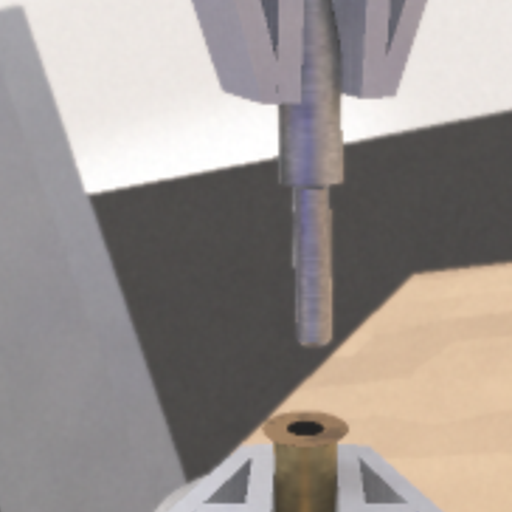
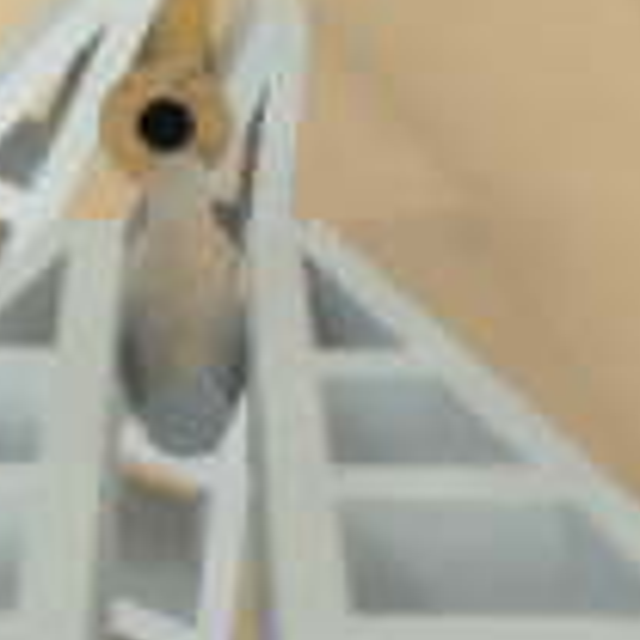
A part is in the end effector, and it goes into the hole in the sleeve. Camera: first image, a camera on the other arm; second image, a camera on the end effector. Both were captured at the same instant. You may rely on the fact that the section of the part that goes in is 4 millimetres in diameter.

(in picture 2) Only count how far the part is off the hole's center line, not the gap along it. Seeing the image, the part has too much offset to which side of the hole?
The right

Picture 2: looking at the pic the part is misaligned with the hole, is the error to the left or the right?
to the right

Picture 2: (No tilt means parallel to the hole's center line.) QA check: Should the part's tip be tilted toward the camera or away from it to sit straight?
The tip should be tilted 4° toward the camera.

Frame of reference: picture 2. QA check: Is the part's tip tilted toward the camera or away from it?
The tip is tilted 4° away from the camera.

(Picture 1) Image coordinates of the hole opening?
[305, 428]

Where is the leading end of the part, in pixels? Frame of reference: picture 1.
[314, 343]

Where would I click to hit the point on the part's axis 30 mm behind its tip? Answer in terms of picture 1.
[308, 69]

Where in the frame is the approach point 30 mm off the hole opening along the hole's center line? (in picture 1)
[305, 165]

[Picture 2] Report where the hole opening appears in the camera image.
[165, 125]

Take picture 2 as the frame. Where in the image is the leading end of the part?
[181, 178]

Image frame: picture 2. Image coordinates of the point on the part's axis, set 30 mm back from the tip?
[184, 346]

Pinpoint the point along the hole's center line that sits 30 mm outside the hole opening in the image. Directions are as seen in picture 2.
[160, 308]

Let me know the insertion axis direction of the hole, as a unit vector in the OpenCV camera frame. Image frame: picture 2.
[0.01, -0.20, 0.98]

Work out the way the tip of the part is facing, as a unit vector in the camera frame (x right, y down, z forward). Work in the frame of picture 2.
[0.00, -0.12, 0.99]

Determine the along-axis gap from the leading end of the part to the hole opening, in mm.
10 mm

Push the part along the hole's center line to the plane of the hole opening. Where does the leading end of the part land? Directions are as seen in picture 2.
[181, 124]

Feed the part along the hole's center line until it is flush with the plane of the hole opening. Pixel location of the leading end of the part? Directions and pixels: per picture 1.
[314, 426]

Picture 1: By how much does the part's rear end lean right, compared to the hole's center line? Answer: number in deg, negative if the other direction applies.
-1
